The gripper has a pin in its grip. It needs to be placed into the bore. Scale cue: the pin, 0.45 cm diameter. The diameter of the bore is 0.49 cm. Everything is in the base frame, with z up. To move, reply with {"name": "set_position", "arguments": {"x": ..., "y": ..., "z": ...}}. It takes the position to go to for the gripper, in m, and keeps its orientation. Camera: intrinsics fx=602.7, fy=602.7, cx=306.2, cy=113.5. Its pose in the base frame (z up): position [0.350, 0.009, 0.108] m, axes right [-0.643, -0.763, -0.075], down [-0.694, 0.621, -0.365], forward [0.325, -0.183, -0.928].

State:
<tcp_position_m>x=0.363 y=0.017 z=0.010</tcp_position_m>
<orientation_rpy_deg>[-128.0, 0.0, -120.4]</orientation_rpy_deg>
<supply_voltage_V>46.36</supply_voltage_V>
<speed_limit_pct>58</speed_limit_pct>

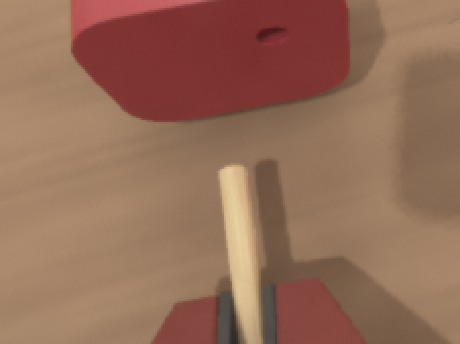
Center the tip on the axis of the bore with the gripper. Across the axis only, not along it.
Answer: {"name": "set_position", "arguments": {"x": 0.358, "y": 0.008, "z": 0.025}}
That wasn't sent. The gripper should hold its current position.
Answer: {"name": "set_position", "arguments": {"x": 0.363, "y": 0.017, "z": 0.010}}
